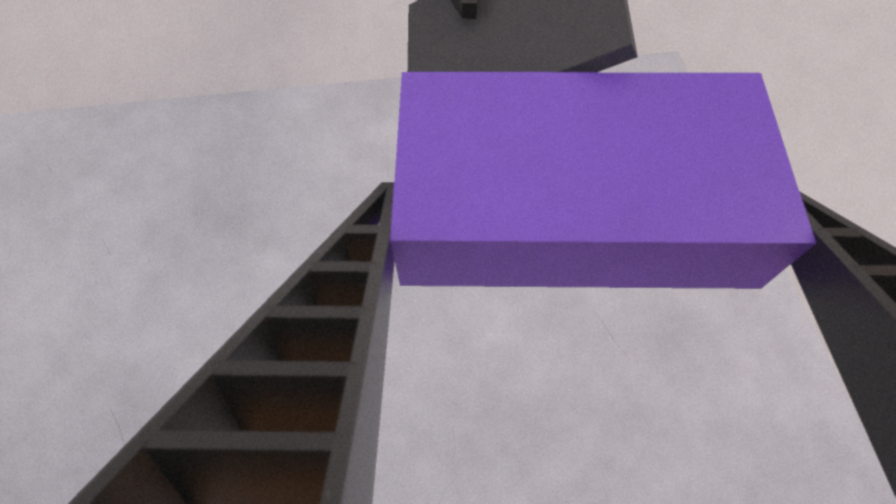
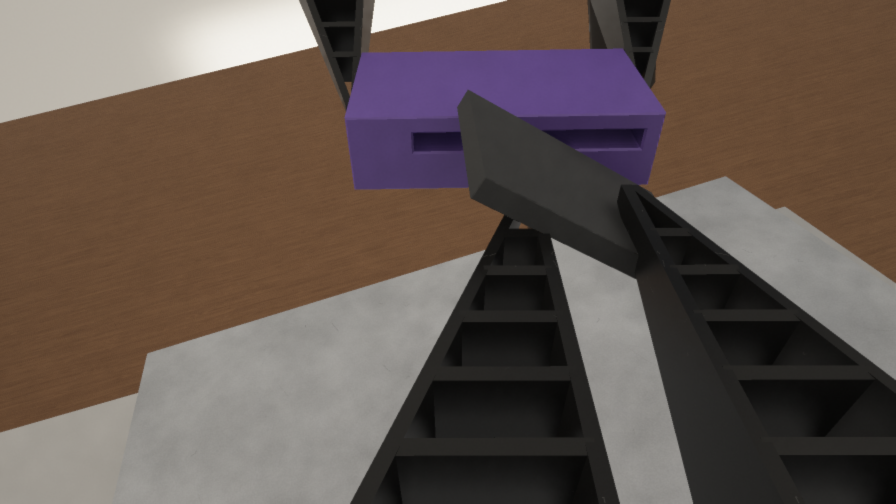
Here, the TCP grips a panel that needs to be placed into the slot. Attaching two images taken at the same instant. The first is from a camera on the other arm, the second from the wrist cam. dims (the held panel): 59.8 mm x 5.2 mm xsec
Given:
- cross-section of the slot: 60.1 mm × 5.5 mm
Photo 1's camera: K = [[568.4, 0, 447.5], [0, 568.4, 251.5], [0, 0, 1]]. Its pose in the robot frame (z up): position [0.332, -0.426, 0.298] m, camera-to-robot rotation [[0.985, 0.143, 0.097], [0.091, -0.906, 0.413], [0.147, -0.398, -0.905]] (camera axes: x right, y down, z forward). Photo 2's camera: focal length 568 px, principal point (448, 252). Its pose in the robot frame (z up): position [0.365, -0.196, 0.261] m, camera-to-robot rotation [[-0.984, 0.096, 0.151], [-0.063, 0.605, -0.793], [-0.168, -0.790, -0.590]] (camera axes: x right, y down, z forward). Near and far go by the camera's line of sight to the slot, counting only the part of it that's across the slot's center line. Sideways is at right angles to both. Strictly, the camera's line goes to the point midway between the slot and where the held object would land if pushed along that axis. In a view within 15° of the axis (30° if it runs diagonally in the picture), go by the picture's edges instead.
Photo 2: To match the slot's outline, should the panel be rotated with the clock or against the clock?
against
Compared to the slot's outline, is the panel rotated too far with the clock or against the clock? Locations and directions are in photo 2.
with
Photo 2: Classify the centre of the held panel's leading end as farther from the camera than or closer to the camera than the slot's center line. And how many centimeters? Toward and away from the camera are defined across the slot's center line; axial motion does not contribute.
Farther, 0.52 cm
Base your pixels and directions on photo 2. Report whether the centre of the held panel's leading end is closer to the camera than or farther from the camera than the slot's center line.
Farther
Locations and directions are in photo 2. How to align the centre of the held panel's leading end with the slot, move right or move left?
Left
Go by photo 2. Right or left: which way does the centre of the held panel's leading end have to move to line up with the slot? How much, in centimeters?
Left, 0.70 cm
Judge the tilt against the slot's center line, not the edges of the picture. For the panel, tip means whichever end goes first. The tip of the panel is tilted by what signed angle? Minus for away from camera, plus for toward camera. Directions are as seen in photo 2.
-4°
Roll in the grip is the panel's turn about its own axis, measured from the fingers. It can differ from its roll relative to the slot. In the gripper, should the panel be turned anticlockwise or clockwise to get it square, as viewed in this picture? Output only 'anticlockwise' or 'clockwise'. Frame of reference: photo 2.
anticlockwise
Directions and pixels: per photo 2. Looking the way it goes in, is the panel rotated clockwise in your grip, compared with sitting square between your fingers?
Yes
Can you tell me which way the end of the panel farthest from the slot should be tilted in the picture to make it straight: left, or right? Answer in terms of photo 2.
Left
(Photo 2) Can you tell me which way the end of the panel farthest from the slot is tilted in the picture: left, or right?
Right
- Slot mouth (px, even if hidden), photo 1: (547, 93)
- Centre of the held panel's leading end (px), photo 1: (512, 97)
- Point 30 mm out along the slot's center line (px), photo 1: (540, 7)
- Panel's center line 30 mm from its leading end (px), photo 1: (505, 5)
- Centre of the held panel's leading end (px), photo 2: (559, 151)
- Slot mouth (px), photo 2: (528, 141)
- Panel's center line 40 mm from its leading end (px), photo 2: (598, 237)
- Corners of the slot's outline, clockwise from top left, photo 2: (413, 133), (645, 129), (640, 148), (414, 152)
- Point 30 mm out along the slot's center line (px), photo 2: (545, 208)
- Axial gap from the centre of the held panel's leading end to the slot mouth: 0.12 cm
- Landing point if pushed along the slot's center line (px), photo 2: (558, 149)
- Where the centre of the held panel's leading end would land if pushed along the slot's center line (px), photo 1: (512, 101)
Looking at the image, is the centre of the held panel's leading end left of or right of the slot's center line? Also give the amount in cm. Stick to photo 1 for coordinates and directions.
Left, 0.86 cm
